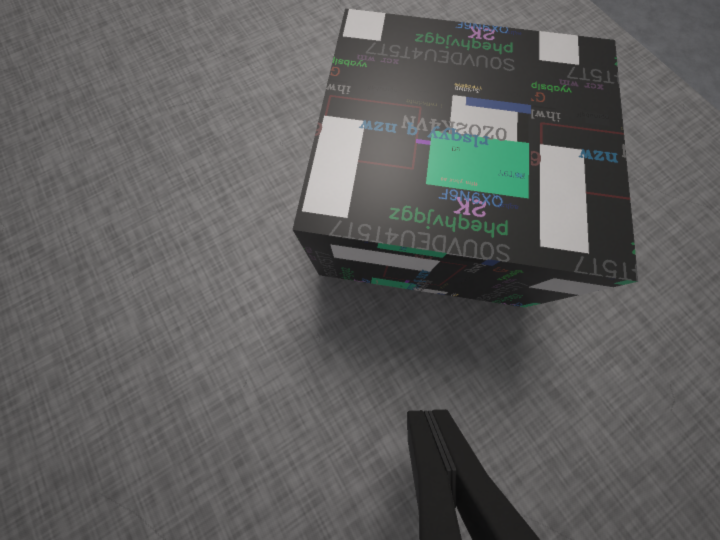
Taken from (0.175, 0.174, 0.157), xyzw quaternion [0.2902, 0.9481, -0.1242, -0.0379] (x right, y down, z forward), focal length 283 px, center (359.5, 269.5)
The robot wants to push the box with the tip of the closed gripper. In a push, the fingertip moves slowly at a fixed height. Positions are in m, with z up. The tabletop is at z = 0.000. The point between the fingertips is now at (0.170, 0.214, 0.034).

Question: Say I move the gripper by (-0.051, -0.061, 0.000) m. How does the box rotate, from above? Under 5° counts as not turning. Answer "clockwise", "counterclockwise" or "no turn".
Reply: no turn
